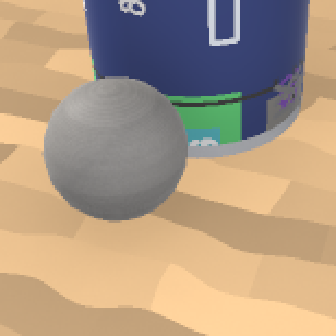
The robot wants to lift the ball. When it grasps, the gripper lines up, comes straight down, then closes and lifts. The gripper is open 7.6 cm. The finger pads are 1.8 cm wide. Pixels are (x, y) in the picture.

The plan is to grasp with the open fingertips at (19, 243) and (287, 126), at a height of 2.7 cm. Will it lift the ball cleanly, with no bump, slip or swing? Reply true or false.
false
